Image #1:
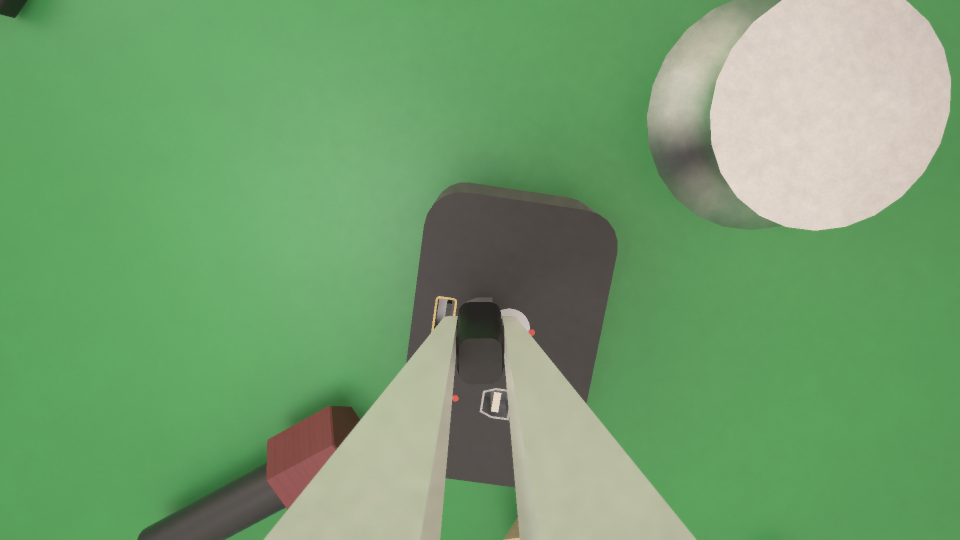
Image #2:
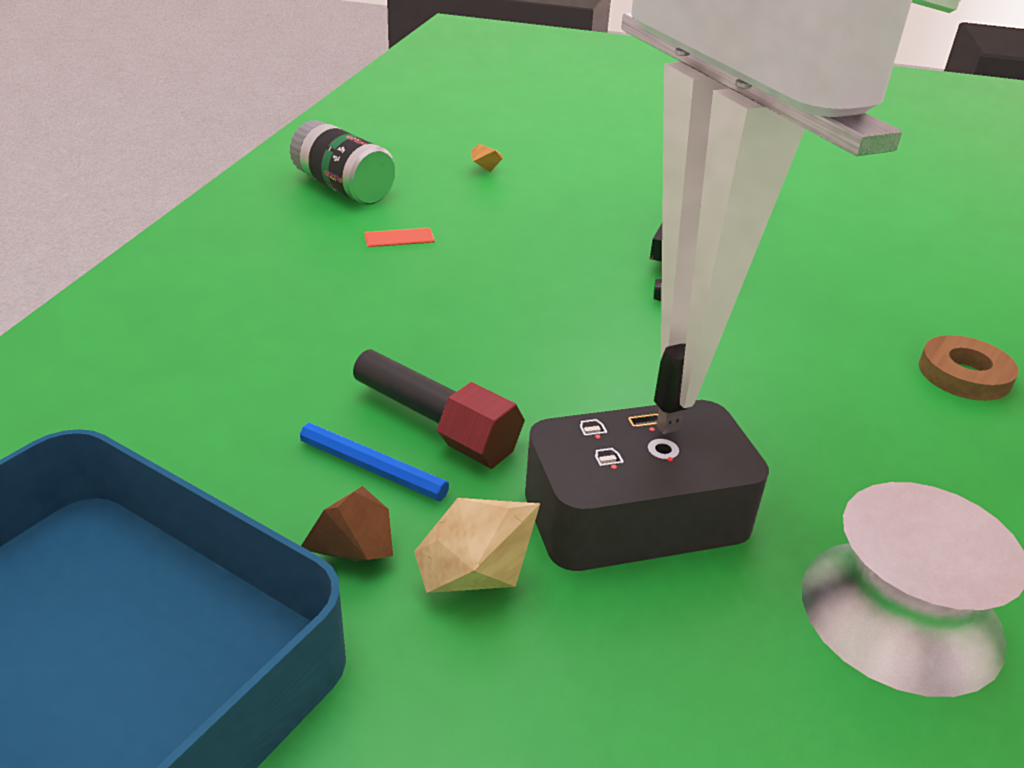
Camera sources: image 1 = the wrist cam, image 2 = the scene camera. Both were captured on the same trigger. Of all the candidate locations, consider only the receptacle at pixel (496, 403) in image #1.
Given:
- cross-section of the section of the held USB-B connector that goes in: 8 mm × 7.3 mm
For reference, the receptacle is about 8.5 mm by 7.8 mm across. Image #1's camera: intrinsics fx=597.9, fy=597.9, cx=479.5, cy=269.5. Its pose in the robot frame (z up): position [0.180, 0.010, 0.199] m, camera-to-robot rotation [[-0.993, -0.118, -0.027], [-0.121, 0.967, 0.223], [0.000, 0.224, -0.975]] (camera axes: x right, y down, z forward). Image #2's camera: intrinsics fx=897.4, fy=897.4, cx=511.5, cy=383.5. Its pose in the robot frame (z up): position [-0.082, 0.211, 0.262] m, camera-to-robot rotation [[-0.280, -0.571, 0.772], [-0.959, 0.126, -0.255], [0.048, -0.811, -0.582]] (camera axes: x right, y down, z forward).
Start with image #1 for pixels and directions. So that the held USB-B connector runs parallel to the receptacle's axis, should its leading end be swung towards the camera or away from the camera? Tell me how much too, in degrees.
Away, 1°

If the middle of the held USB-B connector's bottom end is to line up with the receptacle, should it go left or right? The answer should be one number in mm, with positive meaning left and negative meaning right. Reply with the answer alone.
-4.0

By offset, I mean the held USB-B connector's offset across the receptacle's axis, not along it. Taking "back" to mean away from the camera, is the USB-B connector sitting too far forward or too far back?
too far forward

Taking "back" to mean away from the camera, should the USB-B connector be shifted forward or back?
back

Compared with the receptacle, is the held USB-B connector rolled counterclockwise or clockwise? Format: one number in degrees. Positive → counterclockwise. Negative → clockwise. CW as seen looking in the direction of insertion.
+8

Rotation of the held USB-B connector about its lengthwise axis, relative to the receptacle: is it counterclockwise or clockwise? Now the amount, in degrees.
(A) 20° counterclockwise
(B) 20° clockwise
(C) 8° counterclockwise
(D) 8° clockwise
C

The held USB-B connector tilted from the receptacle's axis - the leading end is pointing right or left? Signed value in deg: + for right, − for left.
0
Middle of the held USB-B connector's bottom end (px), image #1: (479, 310)
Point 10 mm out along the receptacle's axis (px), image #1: (497, 419)
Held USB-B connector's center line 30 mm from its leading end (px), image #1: (480, 349)
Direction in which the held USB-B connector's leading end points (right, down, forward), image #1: [-0.01, -0.23, 0.97]
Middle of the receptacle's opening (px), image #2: (607, 456)
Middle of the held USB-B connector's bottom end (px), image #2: (667, 427)
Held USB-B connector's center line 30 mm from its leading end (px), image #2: (678, 367)
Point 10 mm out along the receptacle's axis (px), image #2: (610, 436)
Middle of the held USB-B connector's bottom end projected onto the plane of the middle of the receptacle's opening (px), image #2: (665, 432)
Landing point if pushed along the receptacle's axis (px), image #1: (479, 307)
